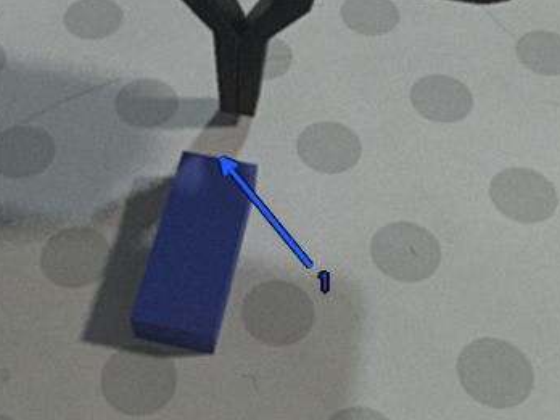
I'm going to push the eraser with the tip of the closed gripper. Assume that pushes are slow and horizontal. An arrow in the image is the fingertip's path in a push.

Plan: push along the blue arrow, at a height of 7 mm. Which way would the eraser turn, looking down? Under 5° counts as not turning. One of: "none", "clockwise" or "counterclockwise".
counterclockwise
